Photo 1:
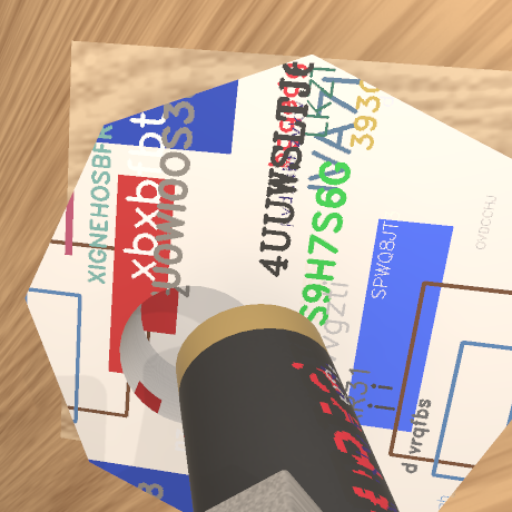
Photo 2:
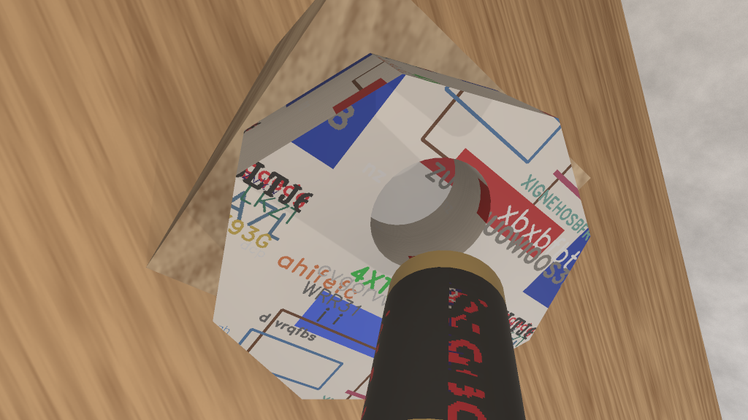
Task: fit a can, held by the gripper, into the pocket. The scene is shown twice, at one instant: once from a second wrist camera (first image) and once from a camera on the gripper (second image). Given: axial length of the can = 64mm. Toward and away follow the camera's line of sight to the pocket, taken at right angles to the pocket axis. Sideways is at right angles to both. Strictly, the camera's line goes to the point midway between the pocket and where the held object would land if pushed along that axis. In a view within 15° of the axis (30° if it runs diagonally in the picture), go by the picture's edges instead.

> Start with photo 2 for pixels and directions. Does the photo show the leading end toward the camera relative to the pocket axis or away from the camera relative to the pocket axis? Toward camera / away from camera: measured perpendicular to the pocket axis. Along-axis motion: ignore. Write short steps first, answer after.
Photo 2: leading end at (445, 292), pocket at (432, 216)
Photo 1: leading end at (248, 356), pocket at (193, 357)
Let g be the gap along the axis, d the offset away from photo 2's camera, and s the offset to the right in photo 2
s ≈ -8.8 mm
In photo 2 it looks 20.2 mm out along the axis: 0.59 g + 0.81 d + 0.05 s = 20.2
In photo 1 it looks -3.3 mm out along the axis: 0.44 g - 0.88 d - 0.2 s = -3.3
Solving: g = 16.1 mm, d = 13.8 mm
Answer: Away
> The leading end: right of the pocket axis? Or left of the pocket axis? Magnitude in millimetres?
Left, 8.8 mm
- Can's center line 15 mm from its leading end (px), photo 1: (262, 408)
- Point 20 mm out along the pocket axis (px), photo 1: (184, 396)
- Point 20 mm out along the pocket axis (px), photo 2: (458, 253)
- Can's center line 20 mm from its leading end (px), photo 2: (443, 345)
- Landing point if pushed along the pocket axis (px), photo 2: (426, 260)
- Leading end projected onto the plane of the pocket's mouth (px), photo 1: (249, 328)
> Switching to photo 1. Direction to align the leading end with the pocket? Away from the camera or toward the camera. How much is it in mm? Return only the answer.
Away, 10.4 mm
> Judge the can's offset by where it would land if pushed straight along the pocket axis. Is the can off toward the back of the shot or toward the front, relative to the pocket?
Toward the front
